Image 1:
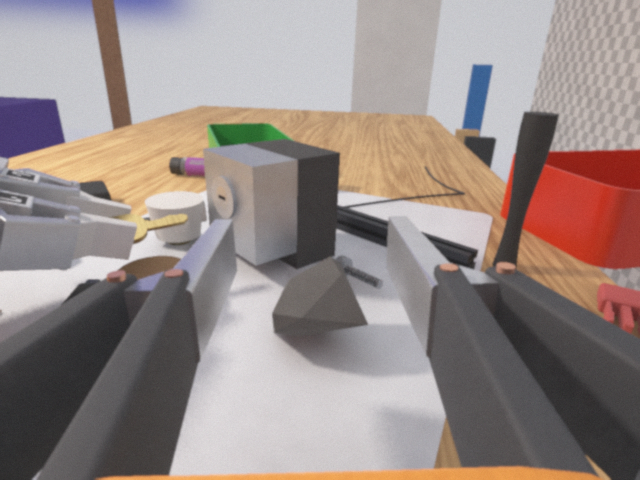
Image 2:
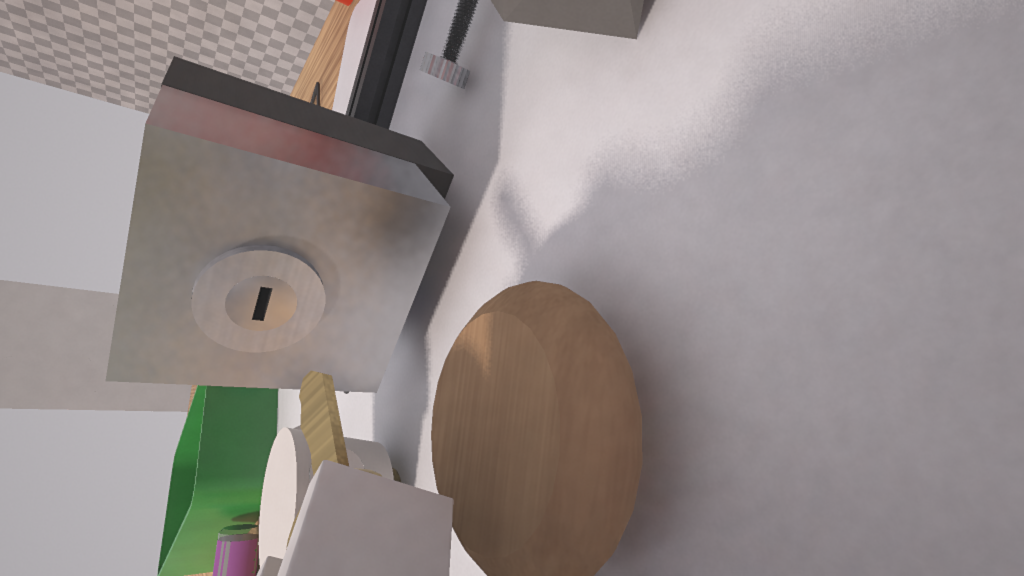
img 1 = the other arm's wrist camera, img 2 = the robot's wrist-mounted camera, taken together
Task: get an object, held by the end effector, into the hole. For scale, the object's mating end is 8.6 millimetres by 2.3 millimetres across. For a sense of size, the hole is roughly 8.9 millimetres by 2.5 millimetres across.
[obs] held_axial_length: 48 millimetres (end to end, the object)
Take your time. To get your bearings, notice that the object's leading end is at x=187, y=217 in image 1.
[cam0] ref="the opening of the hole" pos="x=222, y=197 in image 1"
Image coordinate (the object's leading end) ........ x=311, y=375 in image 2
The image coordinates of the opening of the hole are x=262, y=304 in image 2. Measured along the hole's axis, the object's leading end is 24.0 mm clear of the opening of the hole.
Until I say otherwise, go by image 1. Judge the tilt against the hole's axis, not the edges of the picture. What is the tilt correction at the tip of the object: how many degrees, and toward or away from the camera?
12° away from the camera
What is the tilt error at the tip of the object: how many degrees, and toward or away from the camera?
12° toward the camera
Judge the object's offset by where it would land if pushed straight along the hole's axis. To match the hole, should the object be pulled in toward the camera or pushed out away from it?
Pulled in
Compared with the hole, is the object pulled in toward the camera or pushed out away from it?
Pushed out
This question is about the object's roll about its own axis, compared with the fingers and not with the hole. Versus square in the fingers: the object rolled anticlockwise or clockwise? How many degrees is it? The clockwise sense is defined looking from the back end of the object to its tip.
18° clockwise
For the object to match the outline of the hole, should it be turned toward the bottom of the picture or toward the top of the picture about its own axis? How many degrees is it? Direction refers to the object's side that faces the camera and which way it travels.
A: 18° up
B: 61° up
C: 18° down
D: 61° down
A
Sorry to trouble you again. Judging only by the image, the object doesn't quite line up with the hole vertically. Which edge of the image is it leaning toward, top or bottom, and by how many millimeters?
Bottom, 7.5 mm
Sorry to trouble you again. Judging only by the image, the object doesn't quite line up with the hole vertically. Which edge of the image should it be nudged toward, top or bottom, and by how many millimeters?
Top, 7.5 mm
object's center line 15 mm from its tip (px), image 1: x=161, y=222
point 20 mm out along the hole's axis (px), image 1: x=192, y=203
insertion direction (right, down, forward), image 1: [0.76, -0.25, 0.60]
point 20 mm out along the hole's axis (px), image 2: x=267, y=358
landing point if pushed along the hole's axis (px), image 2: x=299, y=309
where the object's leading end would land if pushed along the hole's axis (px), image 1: x=222, y=209
